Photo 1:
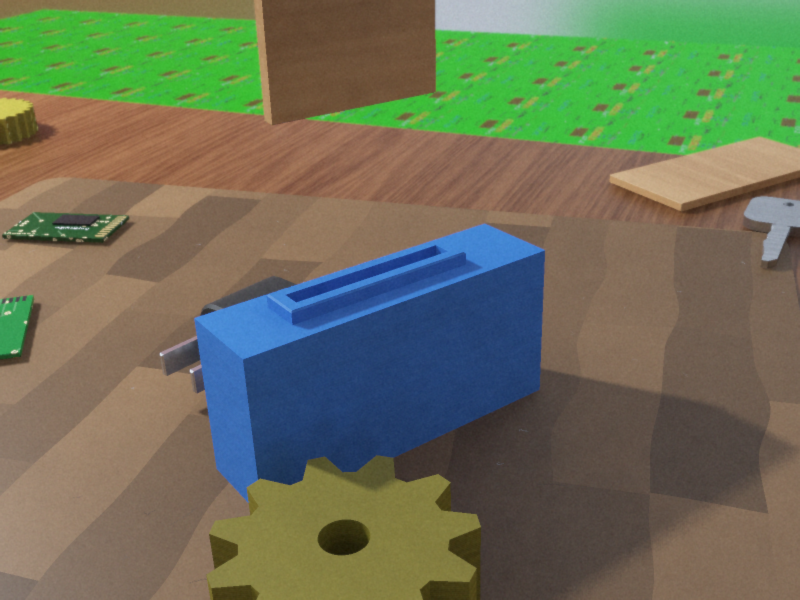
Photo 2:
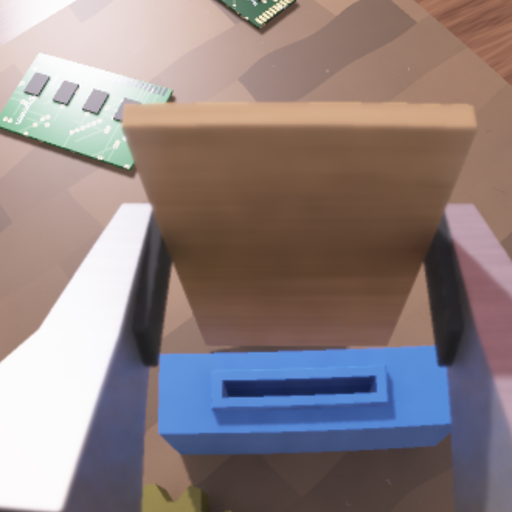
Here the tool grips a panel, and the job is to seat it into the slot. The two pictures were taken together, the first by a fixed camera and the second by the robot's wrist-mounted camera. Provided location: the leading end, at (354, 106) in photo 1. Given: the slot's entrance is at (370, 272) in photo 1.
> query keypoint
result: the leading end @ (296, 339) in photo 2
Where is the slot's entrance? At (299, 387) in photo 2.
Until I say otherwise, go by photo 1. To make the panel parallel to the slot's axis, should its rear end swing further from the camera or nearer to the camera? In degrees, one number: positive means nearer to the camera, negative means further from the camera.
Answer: -1

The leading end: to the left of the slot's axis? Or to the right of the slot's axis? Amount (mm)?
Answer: left, 2 mm

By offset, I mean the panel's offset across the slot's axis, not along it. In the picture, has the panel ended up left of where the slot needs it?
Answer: Yes

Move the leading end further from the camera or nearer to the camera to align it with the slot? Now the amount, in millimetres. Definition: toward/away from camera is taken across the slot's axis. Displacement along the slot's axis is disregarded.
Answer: nearer, 1 mm

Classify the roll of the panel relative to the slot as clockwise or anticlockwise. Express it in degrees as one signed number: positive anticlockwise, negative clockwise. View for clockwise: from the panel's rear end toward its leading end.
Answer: -2

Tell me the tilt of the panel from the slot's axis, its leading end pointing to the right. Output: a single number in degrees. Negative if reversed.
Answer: -1
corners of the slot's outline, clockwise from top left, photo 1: (285, 294), (435, 245), (448, 251), (296, 302)
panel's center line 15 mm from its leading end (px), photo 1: (350, 32)
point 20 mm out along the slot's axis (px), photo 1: (365, 186)
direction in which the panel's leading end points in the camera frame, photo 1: [0.02, 0.89, 0.45]
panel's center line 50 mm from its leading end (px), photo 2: (297, 247)
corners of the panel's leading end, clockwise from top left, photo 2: (206, 331), (386, 331), (387, 346), (205, 345)
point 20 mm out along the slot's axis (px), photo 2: (299, 367)
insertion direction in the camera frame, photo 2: [0.00, 0.42, 0.91]
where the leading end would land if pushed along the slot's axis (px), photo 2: (296, 380)
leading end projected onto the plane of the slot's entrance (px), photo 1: (363, 270)

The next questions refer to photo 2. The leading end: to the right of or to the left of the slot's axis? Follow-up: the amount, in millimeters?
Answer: left, 1 mm

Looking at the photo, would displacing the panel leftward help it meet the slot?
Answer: No
